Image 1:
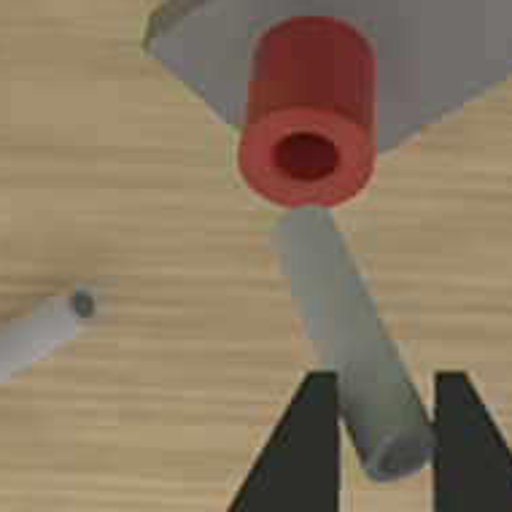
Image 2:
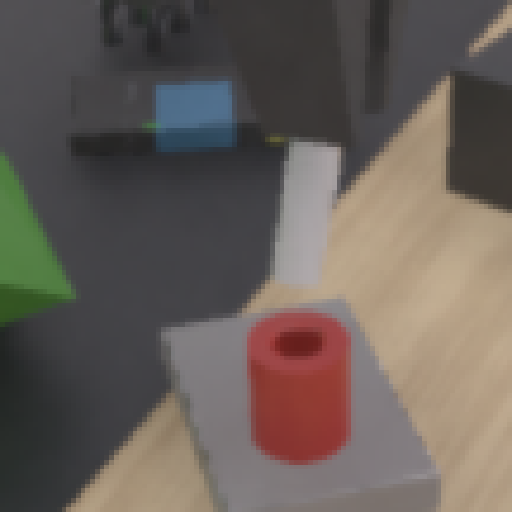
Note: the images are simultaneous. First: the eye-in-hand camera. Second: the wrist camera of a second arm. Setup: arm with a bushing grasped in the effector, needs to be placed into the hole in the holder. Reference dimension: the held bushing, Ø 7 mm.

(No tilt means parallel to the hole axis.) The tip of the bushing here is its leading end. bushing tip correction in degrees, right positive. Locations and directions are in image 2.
10.2

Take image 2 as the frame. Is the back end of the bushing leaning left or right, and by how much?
Right, 10.2°

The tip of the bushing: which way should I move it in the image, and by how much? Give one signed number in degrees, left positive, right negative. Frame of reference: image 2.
-10.2°

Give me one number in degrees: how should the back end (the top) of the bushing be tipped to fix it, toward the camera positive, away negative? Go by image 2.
+19.6°
